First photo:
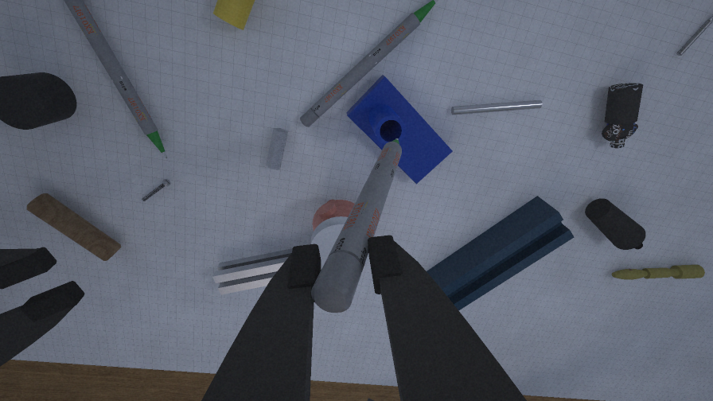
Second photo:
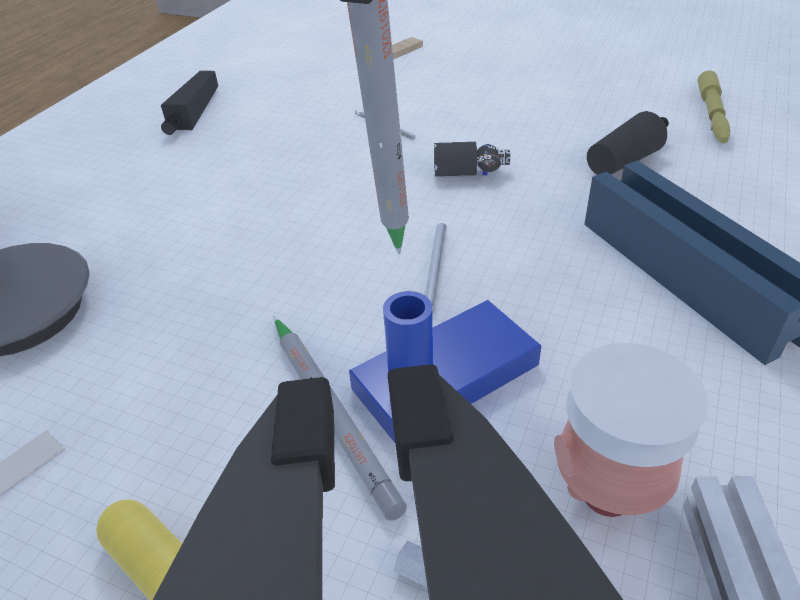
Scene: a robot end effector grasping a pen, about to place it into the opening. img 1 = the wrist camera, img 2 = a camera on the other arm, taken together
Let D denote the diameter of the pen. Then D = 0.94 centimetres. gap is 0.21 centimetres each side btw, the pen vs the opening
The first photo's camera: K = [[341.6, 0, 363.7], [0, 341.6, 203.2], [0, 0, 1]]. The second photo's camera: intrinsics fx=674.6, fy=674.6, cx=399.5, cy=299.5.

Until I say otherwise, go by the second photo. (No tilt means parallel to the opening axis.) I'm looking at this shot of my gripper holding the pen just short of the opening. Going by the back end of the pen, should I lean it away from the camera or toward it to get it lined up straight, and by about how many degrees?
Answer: Away from the camera, 16°
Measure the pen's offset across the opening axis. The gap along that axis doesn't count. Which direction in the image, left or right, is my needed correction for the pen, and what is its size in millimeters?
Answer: Right, 2 mm
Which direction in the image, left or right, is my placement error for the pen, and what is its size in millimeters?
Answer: Left, 2 mm
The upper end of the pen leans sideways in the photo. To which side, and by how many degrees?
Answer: Left, 2°
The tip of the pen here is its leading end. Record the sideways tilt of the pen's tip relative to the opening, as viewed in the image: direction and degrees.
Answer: Right, 2°
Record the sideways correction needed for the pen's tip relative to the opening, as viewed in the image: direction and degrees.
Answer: Left, 2°
